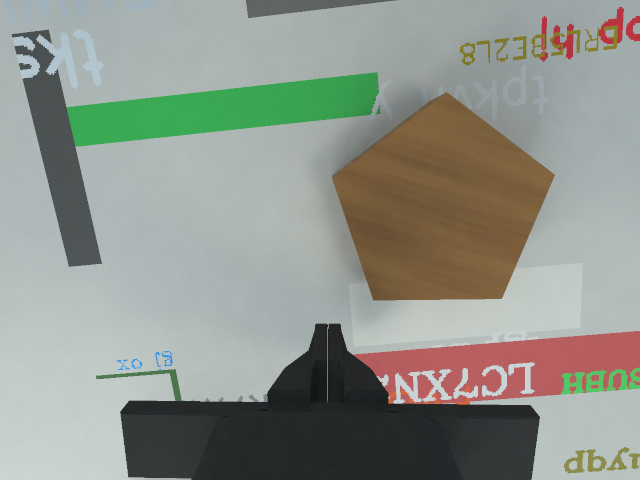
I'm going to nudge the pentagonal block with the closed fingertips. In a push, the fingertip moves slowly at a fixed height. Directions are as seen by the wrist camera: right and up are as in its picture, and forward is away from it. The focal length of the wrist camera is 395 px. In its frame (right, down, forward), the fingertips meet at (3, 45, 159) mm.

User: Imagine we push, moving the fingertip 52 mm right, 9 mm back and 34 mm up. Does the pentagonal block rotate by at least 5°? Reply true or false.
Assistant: true

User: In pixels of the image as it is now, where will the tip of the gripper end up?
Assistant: (463, 269)

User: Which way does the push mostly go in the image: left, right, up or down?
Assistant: right

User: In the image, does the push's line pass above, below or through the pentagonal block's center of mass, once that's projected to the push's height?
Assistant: Below it
